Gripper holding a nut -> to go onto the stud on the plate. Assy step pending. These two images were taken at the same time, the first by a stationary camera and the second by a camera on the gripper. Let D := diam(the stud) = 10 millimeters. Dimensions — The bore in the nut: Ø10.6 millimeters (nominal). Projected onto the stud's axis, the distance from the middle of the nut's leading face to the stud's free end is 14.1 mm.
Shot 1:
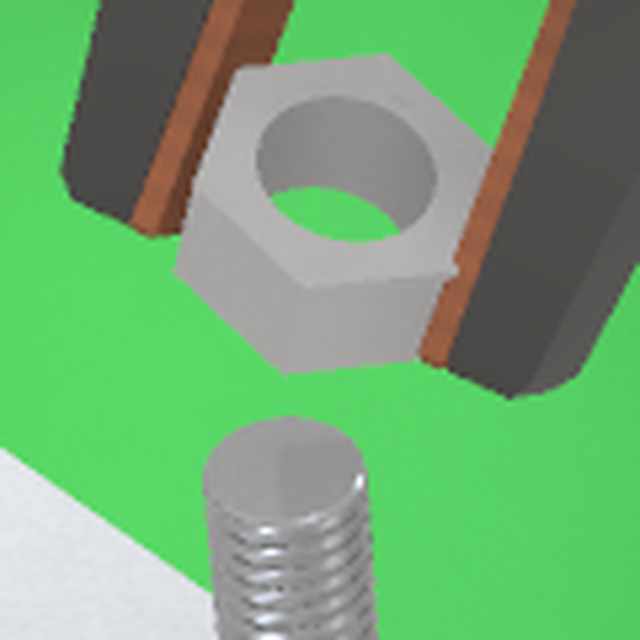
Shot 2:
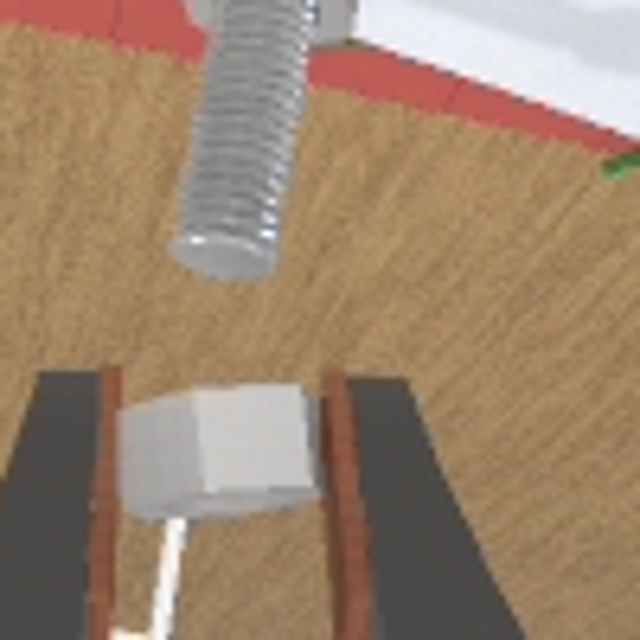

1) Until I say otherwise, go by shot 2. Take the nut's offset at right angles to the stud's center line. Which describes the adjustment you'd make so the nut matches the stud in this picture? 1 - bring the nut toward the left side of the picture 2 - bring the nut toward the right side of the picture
1
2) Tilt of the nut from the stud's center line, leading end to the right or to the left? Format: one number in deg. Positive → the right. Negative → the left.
-16
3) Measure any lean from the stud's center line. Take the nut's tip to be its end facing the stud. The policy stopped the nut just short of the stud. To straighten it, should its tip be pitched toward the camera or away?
Its tip should be pitched away from the camera.
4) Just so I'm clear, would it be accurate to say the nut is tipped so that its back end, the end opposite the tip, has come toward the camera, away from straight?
No
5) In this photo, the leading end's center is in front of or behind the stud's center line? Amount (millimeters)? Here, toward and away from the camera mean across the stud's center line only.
3.3 mm in front
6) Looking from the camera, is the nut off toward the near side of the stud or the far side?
Near side
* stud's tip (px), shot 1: x=284, y=468
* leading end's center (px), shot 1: x=324, y=259
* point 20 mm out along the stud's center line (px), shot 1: x=263, y=204
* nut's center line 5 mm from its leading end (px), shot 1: x=337, y=206
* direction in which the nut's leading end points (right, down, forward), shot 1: [-0.13, 0.74, 0.66]
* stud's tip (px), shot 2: x=220, y=260
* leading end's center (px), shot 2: x=215, y=404
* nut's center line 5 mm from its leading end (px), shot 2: x=222, y=462
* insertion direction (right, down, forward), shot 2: [0.19, -0.95, 0.26]
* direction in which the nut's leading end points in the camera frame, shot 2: [-0.09, -0.98, 0.20]
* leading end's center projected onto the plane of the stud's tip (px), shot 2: x=243, y=251
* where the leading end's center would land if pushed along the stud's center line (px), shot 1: x=337, y=443
